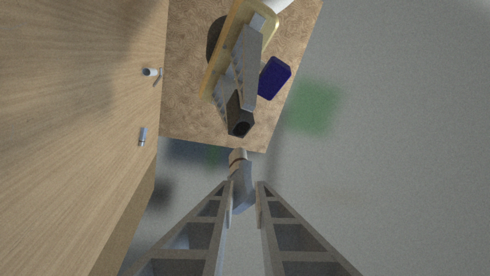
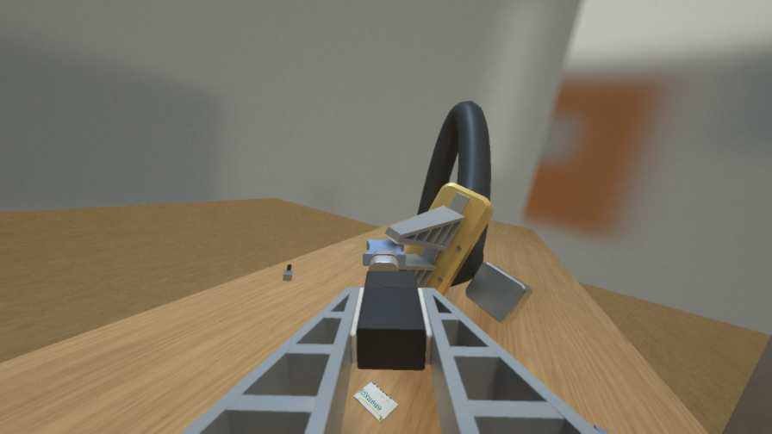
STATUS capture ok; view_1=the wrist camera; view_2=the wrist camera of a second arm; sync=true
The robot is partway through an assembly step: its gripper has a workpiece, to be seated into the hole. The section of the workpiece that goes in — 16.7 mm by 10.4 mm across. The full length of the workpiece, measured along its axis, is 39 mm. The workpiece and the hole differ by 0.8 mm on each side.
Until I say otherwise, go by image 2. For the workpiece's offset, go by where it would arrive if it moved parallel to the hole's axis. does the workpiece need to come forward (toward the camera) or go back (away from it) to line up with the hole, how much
forward, 4 mm
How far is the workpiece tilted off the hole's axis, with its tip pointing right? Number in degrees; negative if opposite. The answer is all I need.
-0.4
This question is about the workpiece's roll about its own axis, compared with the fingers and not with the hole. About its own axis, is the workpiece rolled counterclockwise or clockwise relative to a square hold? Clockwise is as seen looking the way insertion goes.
Clockwise
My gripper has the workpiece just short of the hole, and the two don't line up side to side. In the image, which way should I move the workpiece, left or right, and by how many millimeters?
Right, 4 mm
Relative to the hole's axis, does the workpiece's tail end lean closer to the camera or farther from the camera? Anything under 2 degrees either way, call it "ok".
ok
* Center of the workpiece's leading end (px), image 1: [237, 153]
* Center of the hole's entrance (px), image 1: [241, 129]
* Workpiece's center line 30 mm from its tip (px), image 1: [241, 192]
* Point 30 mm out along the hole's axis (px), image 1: [245, 159]
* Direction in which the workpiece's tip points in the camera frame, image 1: [-0.11, -0.75, 0.65]
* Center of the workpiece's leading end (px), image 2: [383, 270]
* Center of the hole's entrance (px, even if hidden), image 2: [390, 285]
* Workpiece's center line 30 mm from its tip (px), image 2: [385, 250]
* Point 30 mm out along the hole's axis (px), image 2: [390, 259]
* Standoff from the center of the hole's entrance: 23 mm
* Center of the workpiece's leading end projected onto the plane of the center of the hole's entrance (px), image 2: [382, 293]
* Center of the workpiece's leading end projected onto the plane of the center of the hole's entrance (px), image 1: [234, 130]
